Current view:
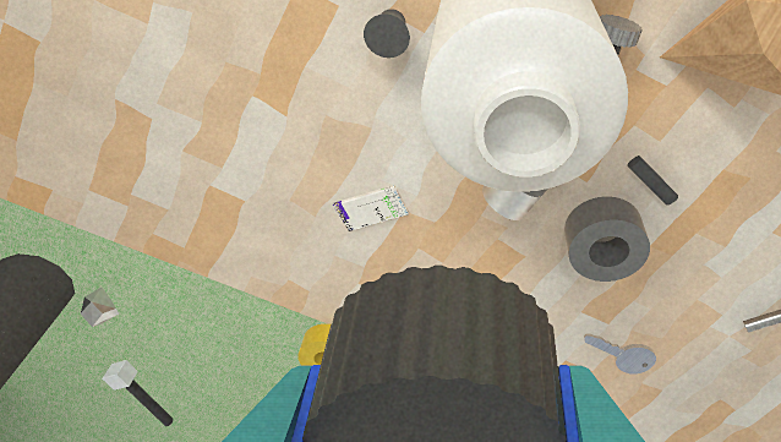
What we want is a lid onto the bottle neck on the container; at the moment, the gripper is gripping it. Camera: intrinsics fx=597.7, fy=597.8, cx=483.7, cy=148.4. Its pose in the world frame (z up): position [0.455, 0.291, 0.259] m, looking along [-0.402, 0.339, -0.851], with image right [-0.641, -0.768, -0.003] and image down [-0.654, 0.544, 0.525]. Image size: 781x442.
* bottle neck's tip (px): (527, 134)
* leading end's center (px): (442, 342)
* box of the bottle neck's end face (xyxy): [476, 88, 578, 176]
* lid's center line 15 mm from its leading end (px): (437, 424)
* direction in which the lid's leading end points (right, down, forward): [0.00, -0.58, 0.81]
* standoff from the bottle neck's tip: 88.8 mm
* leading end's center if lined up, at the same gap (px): (555, 378)
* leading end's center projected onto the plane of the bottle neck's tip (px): (461, 107)
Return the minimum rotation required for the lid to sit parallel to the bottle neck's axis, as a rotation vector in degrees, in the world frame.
[2, 3, 0]
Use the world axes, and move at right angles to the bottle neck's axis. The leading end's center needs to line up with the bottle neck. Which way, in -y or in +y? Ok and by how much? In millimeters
-y, 9.6 mm
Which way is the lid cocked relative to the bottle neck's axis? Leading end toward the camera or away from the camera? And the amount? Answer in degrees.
toward, 4.0°
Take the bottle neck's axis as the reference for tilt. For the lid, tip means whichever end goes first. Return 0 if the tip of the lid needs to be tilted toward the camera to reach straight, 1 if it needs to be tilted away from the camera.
1
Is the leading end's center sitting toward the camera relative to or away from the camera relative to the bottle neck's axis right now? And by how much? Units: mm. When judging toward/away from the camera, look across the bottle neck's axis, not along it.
toward, 10.2 mm
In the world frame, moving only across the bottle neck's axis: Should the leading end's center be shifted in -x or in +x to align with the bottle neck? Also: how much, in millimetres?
-x, 20.4 mm
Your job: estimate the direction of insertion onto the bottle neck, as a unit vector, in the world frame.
[0.00, 0.00, -1.00]
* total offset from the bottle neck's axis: 22.5 mm
